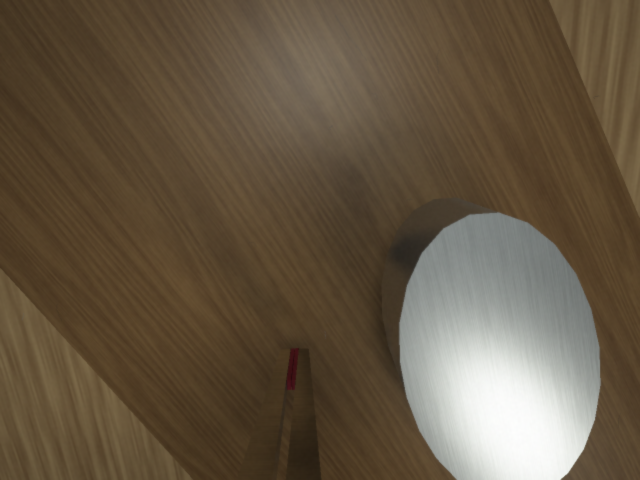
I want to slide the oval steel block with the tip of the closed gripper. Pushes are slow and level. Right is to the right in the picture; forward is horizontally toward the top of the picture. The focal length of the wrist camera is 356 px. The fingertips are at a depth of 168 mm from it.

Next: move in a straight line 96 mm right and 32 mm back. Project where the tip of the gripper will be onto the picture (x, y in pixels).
(490, 408)

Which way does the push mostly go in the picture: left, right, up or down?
right

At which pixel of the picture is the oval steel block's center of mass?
(479, 345)

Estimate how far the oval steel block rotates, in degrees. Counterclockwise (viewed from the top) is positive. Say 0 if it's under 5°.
33
